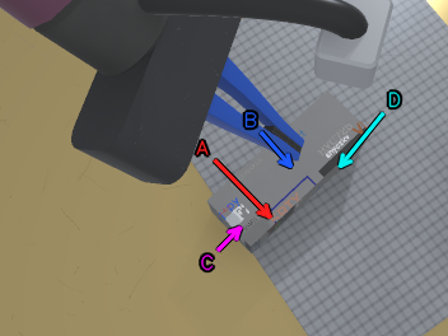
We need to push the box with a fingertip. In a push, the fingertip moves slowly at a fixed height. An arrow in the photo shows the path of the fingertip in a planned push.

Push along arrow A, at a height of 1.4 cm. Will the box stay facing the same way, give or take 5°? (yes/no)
no
